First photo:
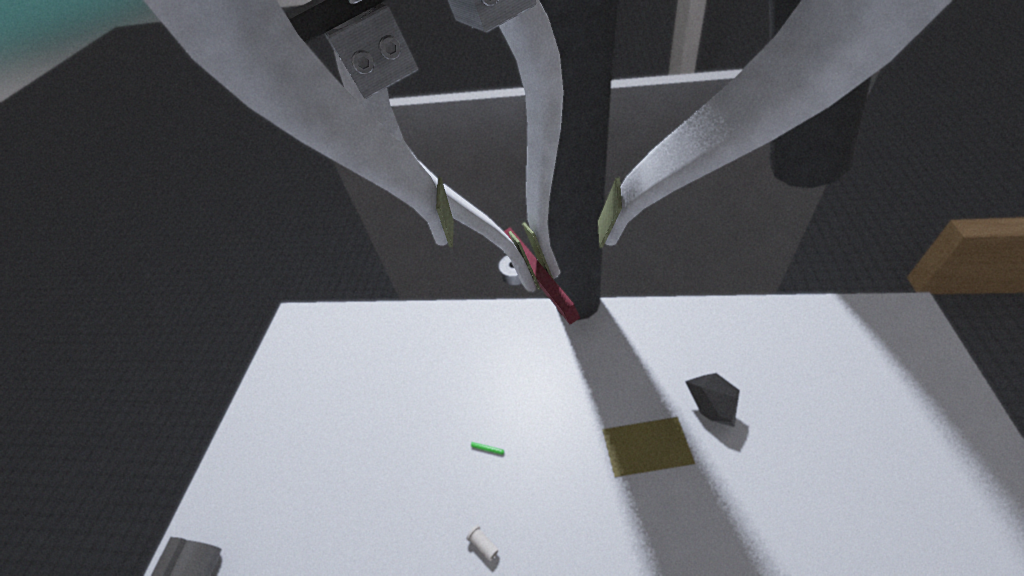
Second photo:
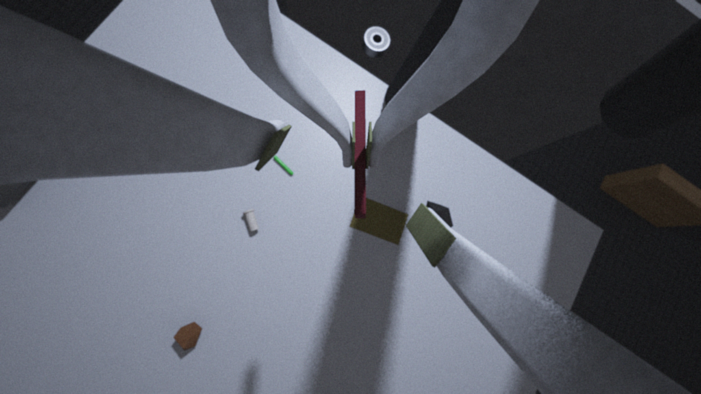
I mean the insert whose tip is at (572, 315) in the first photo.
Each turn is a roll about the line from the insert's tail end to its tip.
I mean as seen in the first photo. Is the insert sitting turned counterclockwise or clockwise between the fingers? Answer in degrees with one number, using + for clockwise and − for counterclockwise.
-3
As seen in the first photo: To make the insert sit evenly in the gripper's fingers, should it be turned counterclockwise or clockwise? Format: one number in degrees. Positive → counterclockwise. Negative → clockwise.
-3
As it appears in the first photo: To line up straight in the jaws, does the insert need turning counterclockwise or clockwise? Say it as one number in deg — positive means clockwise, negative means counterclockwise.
3
